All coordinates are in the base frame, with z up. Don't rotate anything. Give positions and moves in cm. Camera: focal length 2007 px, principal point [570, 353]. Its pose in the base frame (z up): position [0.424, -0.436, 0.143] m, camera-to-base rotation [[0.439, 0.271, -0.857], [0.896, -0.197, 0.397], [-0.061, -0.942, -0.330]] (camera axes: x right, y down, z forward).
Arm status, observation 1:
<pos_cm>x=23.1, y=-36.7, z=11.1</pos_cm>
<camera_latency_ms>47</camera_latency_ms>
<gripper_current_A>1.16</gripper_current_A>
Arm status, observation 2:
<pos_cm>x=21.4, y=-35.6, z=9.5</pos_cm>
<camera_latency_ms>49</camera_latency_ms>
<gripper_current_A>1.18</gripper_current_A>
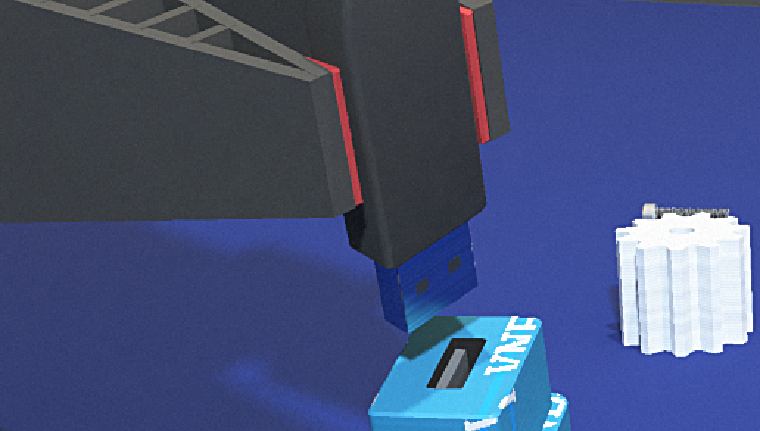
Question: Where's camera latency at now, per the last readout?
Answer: 49 ms

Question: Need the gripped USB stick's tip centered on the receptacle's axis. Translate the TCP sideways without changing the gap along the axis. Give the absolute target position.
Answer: x=21.5, y=-35.4, z=9.5

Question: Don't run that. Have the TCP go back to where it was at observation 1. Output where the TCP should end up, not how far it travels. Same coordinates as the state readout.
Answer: x=23.1, y=-36.7, z=11.1
